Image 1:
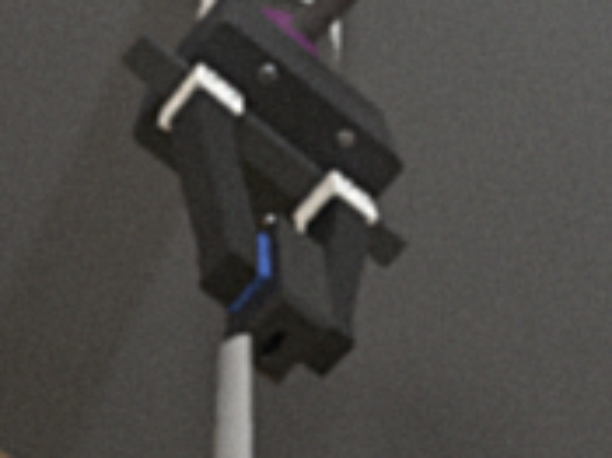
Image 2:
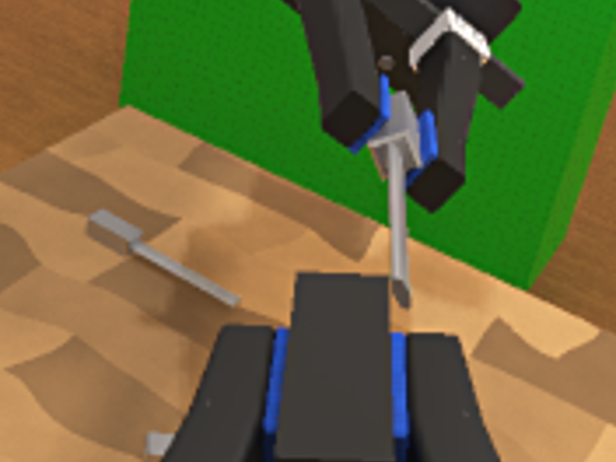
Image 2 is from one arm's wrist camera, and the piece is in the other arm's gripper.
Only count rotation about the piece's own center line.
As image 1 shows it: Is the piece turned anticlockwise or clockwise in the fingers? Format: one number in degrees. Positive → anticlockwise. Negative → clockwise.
29

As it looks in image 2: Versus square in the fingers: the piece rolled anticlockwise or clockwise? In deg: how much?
29° clockwise

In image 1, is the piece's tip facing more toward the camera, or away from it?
away

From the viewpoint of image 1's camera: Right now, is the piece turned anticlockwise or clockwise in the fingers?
anticlockwise

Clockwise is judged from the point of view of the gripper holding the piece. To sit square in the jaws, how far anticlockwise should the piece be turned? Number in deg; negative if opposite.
-29

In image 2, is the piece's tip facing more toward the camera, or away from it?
toward
